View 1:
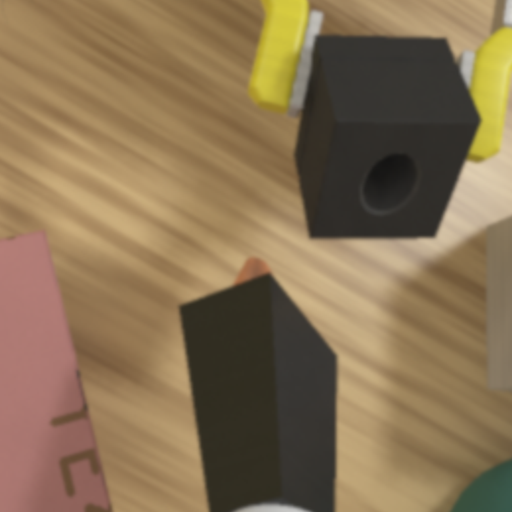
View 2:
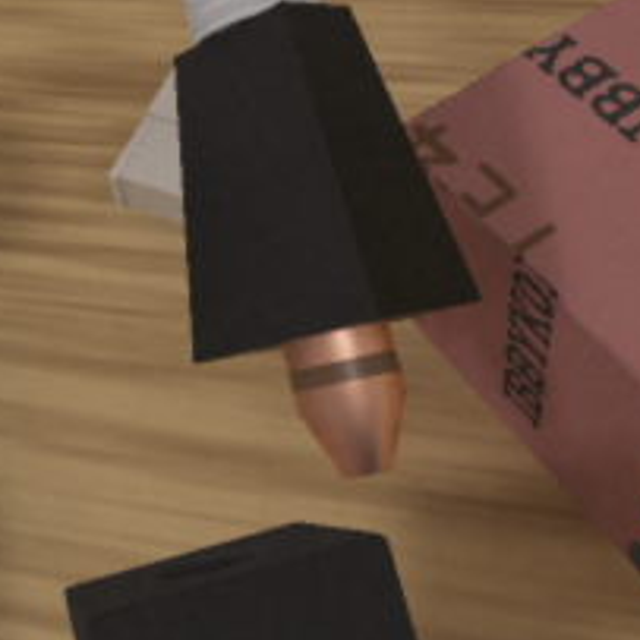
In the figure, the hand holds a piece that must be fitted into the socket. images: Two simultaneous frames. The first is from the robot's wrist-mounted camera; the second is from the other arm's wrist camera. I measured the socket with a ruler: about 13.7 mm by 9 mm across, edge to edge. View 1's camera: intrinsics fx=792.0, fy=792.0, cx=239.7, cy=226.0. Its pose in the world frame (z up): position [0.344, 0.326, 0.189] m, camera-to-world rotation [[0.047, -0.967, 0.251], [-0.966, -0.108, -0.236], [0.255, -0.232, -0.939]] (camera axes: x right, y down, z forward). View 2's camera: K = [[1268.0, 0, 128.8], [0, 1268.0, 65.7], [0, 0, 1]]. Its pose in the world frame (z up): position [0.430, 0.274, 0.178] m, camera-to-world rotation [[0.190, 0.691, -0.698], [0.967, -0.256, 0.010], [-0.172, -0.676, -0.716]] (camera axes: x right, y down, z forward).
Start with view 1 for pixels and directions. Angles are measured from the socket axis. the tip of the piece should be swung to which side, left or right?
left

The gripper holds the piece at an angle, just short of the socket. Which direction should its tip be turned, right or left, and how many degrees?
Left, 2.2 degrees

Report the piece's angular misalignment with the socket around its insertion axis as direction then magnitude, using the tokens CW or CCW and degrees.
CCW 32.7

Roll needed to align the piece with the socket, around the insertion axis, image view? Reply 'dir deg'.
cw 32.7

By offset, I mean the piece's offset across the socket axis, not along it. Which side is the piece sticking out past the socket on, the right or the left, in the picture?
left

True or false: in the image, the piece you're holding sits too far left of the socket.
True

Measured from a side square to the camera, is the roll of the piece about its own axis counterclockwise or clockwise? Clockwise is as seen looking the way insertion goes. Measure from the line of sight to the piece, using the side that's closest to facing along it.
Counterclockwise

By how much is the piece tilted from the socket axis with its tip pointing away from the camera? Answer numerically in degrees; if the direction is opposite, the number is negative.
1.9

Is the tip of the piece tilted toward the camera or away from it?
away

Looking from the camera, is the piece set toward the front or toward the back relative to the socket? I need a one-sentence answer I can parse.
It is set toward the back.

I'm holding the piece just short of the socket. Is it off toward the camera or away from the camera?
It's off away from the camera.
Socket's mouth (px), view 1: [390, 185]
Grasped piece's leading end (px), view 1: [257, 267]
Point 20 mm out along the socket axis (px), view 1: [417, 278]
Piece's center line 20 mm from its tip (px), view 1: [263, 359]
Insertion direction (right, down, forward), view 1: [-0.08, -0.74, 0.67]
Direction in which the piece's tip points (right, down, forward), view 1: [-0.04, -0.73, 0.69]
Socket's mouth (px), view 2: [207, 562]
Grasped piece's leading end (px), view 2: [367, 473]
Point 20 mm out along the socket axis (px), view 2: [147, 329]
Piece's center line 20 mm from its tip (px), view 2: [320, 280]
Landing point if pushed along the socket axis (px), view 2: [373, 494]
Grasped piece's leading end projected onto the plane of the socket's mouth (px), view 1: [256, 258]

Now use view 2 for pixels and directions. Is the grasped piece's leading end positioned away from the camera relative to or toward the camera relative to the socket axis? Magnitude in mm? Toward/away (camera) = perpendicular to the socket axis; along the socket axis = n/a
22.9 mm away
